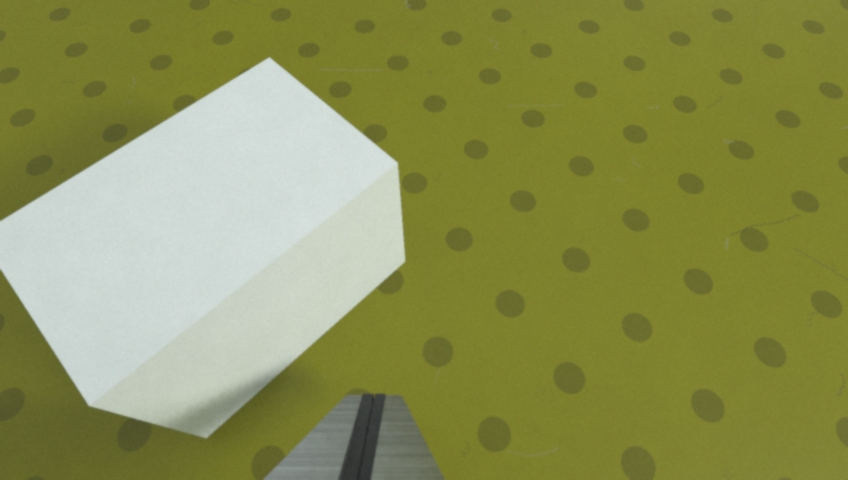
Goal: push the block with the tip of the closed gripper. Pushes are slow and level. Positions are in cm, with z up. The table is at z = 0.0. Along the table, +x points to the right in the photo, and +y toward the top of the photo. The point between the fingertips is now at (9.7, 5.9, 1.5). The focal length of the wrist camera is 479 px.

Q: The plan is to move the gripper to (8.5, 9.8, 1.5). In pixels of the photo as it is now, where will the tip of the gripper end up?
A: (335, 236)

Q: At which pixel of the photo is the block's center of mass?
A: (237, 250)

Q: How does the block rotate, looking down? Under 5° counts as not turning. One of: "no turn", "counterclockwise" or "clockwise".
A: counterclockwise

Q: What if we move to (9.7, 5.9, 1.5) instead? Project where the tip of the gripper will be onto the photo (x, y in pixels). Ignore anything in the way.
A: (378, 404)

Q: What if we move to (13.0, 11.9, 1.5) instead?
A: (514, 164)
